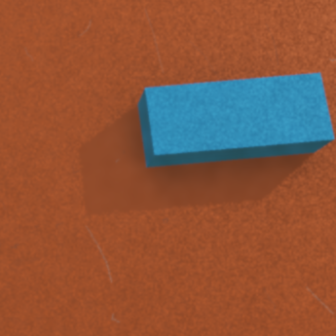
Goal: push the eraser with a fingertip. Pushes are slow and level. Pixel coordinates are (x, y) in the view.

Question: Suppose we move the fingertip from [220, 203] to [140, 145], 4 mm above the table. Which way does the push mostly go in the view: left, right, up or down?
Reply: left

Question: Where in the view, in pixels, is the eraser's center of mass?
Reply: [231, 120]

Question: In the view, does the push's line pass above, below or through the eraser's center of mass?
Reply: Below it

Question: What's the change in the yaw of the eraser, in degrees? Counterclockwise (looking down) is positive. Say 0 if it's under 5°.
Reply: -13
